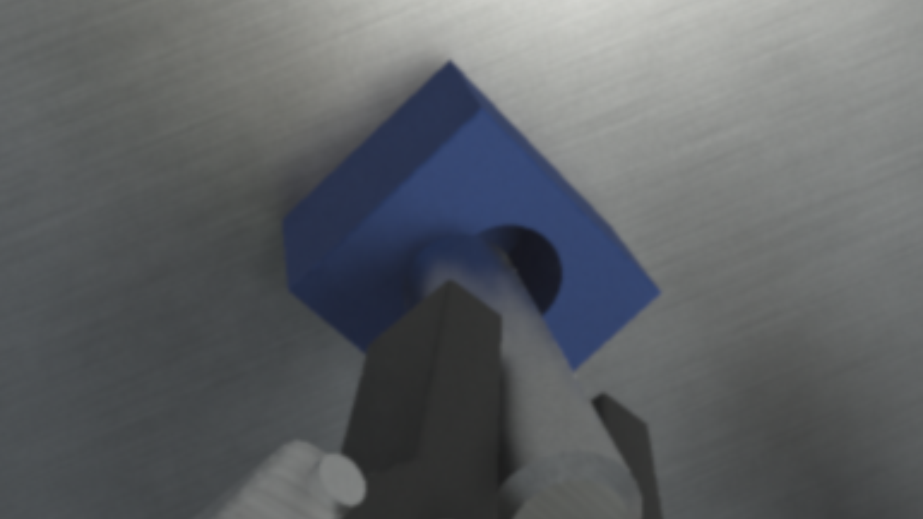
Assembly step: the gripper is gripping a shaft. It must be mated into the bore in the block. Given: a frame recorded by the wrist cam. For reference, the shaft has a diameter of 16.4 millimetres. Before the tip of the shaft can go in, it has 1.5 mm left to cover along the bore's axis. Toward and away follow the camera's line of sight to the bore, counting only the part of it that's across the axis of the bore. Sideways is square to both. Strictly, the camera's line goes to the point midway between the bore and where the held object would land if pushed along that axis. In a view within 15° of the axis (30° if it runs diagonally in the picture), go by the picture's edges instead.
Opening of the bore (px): (504, 279)
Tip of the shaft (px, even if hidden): (456, 282)
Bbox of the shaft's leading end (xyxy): [414, 242, 498, 320]
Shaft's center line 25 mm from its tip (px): (492, 362)
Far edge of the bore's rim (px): (525, 327)
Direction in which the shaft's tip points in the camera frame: [-0.24, -0.38, 0.89]
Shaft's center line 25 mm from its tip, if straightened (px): (490, 365)
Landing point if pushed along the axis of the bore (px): (455, 277)
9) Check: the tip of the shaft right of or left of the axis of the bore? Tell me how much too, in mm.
6.5 mm left
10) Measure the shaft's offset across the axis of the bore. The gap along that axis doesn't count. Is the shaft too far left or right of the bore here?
left
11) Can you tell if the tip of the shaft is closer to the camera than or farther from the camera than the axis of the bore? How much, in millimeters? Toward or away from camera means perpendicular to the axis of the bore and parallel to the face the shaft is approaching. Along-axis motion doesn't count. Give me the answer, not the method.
3.6 mm closer
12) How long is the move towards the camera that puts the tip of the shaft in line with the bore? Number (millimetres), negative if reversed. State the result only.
-3.6
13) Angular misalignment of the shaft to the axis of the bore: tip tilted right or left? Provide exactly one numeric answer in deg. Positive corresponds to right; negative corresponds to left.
-1
